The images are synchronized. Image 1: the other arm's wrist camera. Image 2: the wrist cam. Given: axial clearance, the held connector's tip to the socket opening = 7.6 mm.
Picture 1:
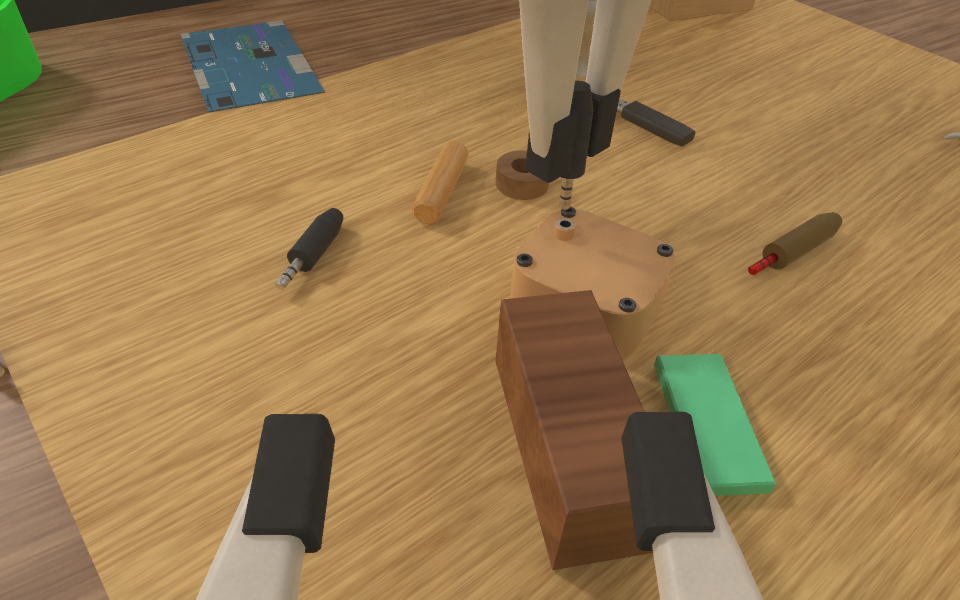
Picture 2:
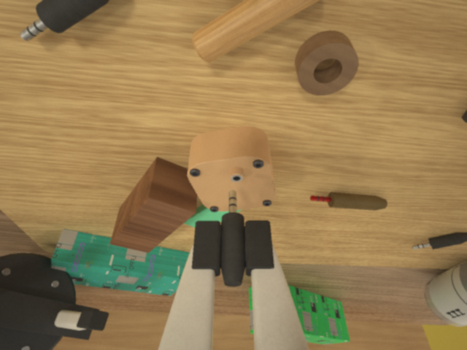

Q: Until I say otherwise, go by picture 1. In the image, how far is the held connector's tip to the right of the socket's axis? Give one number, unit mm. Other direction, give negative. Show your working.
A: Tip at (564,207), socket at (565,224)
Gap along the axis ≈ 7.6 mm
Pushed straight in, it lands at (561,226)
Its miss has a component of 3.6 px to the left
Scale that way ≈ 3.05 px/mm
Offset = 3.6 / 3.05 = 1.2 mm
So: -1.2
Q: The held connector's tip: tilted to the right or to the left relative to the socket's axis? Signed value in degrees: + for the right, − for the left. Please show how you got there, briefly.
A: Tip at (564,207)
30 mm back along its center line: (574,123)
If it were straight, that would be at (577,124)
The difference has a component of 3.3 px to the left
At about 3.45 px/mm, that's 3.3 / 3.45 = 1.0 mm
Its back end leans asin(1.0 / 30) = 2° that way, so its tip points to the right
So: 2
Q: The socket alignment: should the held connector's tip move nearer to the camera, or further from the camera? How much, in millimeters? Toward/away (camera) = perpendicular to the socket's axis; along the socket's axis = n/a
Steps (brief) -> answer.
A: Picture 1: tip at (564,207), socket at (565,224)
Picture 2: tip at (232,191), socket at (236,178)
Let g be the gap along the axis, d the offset away from picture 1's camera, and s the offset to the right in picture 1
s ≈ -1.2 mm
In picture 1 it looks 5.1 mm out along the axis: 0.79 g + 0.61 d = 5.1
In picture 2 it looks 6.0 mm out along the axis: 0.8 g - 0.32 d + 0.5 s = 6.0
Solving: g = 7.6 mm, d = -1.5 mm
So: 1.5 mm further
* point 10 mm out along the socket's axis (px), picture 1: (569,199)
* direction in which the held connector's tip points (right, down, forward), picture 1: [-0.02, 0.73, 0.68]
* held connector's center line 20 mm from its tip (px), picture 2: (232,230)
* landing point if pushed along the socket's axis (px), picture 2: (232,178)
